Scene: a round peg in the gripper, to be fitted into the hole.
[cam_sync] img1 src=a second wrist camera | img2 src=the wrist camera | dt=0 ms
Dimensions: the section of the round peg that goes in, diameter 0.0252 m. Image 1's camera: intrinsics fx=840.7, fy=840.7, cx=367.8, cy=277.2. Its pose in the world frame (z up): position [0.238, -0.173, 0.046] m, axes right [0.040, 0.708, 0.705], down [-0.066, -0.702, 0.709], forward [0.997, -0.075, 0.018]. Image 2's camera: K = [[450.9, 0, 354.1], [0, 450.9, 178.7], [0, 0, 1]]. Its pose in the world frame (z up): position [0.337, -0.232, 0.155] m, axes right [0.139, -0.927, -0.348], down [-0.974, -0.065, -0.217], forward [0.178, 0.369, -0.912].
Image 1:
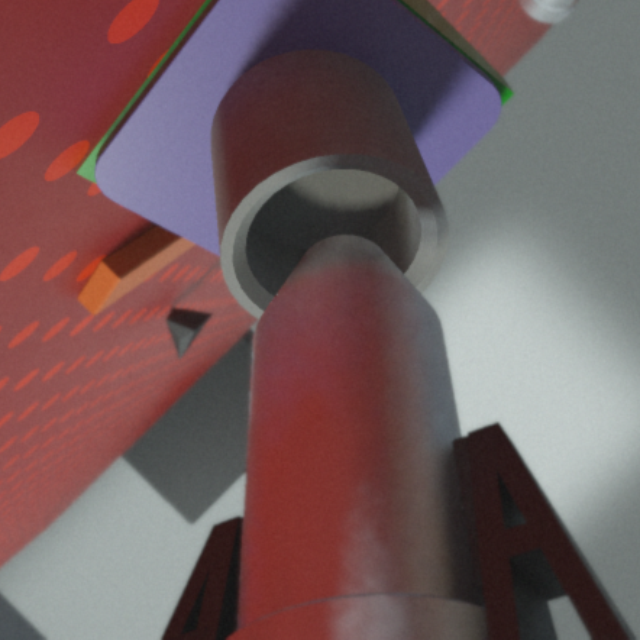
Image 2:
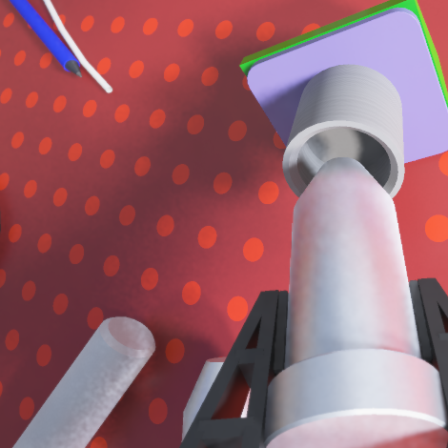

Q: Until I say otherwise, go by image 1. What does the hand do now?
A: Tilt the round peg's tail end 7 degrees to the right, pivoting on its tip. Move the round peg 1 mm toward the viewer. Then slide it straight in.
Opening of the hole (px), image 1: (337, 252)
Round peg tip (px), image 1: (344, 269)
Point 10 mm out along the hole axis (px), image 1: (348, 297)
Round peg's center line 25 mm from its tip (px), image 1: (352, 404)
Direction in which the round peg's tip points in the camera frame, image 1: [-0.06, -0.67, 0.74]
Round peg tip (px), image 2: (341, 175)
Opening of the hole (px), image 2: (343, 172)
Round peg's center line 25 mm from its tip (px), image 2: (346, 247)
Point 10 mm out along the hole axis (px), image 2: (340, 196)
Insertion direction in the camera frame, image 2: [0.06, -0.65, 0.76]
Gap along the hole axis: 3 mm
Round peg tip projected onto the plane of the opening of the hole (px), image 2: (342, 168)
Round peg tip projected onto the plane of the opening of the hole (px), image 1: (341, 257)
